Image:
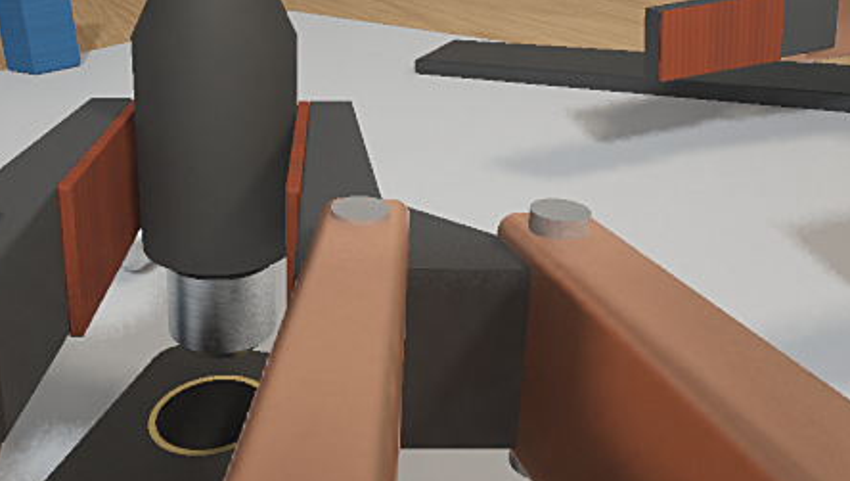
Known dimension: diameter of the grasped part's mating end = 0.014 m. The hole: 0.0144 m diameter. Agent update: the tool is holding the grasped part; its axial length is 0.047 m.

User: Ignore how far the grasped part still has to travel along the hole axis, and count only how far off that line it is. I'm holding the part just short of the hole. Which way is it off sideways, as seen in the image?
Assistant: Right.
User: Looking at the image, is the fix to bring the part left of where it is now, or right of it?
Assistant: The fix is to bring it left.
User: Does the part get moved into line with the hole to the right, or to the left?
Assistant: left
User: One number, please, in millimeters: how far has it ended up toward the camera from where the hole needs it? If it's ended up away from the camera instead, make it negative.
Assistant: -4.3 mm
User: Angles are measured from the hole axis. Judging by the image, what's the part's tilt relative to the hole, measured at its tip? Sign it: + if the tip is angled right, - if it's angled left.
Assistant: -5°
